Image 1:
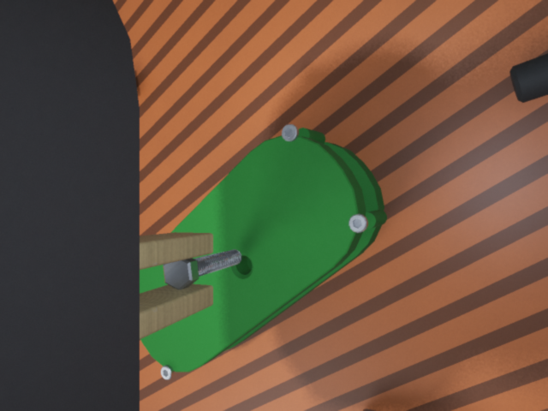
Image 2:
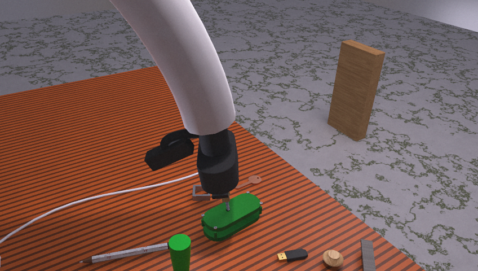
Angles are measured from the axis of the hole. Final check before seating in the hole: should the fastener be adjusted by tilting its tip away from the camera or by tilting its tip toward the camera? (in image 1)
It should be adjusted by tilting its tip 9.9° toward the camera.
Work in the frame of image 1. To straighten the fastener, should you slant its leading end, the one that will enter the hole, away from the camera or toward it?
toward
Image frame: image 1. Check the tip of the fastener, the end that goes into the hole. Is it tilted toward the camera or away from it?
Away from it
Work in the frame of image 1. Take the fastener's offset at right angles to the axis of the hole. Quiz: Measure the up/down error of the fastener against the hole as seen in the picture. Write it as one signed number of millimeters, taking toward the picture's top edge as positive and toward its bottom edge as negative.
+3 mm
